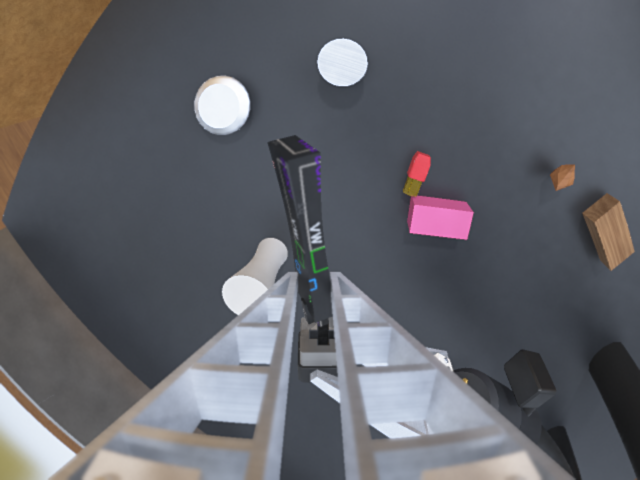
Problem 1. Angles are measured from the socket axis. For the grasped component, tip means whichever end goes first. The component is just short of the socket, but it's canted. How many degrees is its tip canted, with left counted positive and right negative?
-7°

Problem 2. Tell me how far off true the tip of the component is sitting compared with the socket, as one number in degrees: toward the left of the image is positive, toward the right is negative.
-7°

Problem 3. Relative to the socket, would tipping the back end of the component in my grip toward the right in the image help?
Yes

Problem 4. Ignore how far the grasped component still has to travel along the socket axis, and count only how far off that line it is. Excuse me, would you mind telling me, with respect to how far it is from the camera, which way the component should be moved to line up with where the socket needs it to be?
Nearer the camera

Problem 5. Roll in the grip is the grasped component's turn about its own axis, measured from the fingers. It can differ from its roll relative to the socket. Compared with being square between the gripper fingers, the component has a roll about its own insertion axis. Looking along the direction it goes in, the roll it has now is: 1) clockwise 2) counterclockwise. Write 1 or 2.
2

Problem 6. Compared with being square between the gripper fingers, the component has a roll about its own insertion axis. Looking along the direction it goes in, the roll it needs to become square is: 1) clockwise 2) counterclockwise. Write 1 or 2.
1

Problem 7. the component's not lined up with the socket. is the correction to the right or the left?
to the right

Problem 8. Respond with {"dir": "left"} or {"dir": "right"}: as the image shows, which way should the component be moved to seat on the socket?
{"dir": "right"}

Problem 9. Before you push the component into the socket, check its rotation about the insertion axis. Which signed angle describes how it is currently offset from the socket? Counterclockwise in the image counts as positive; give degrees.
+23°

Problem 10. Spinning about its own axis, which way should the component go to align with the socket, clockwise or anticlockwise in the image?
It should go clockwise.

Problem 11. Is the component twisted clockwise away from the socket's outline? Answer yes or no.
No
